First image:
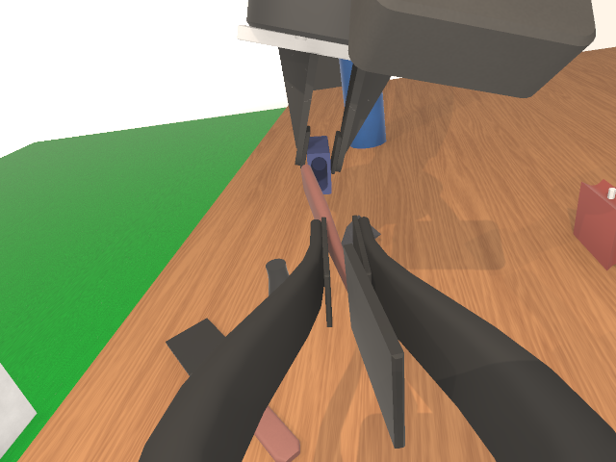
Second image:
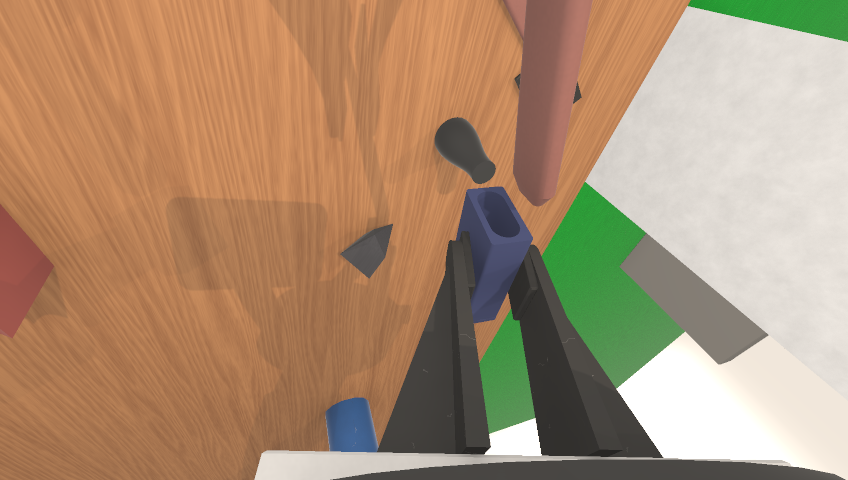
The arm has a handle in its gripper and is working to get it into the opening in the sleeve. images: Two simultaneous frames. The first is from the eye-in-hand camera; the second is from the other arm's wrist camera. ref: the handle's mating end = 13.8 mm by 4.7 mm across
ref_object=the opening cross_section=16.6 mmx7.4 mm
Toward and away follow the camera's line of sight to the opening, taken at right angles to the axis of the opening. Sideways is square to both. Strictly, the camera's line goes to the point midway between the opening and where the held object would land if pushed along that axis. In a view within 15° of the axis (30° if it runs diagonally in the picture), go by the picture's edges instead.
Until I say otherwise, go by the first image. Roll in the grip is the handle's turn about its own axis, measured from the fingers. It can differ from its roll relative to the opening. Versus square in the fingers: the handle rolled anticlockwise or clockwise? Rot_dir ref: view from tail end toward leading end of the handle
Anticlockwise
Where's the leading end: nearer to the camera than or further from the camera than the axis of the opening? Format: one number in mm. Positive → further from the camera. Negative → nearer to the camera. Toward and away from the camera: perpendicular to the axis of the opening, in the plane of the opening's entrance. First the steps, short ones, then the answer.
The first image: leading end at (306, 175), opening at (319, 174)
The second image: leading end at (531, 196), opening at (497, 212)
Let g be the gap along the axis, d the offset away from the first image's camera, and s the offset to the right in the first image
s ≈ -6.2 mm
In the first image it looks 0.2 mm out along the axis: 0.29 g + 0.96 d + 0.05 s = 0.2
In the second image it looks 6.0 mm out along the axis: 0.76 g + 0.57 d - 0.33 s = 6.0
Solving: g = 6.2 mm, d = -1.3 mm
=> -1.3
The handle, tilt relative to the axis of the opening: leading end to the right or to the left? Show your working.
Leading end at (306, 175)
50 mm back along its center line: (328, 231)
If it were straight, that would be at (303, 218)
The difference has a component of 25.1 px to the right
At about 2.91 px/mm, that's 25.1 / 2.91 = 8.6 mm
Its tail end leans asin(8.6 / 50) = 10° that way, so its leading end points to the left
=> Left
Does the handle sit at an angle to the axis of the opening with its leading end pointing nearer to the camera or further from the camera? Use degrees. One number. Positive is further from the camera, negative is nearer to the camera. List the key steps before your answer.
Leading end at (306, 175)
50 mm back along its center line: (328, 231)
If it were straight, that would be at (303, 218)
The difference has a component of 14.0 px further from the camera
At about 2.67 px/mm, that's 14.0 / 2.67 = 5.2 mm
Its tail end leans asin(5.2 / 50) = 6° that way, so its leading end points nearer to the camera
=> -6
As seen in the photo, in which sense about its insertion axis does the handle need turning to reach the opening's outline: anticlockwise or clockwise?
clockwise
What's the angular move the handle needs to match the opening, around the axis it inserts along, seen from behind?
4 degrees clockwise
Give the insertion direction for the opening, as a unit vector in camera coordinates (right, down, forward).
[0.01, -0.41, 0.91]
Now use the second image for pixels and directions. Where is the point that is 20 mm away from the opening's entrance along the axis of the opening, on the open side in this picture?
(521, 141)
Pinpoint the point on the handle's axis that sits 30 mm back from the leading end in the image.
(549, 56)
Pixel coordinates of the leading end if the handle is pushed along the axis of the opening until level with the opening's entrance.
(523, 215)
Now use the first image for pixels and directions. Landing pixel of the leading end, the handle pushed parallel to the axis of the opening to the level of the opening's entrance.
(306, 171)
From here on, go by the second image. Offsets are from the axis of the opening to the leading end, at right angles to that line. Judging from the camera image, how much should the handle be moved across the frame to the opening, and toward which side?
6.0 mm toward the left
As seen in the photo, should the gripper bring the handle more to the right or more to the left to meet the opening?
It should bring it more to the left.
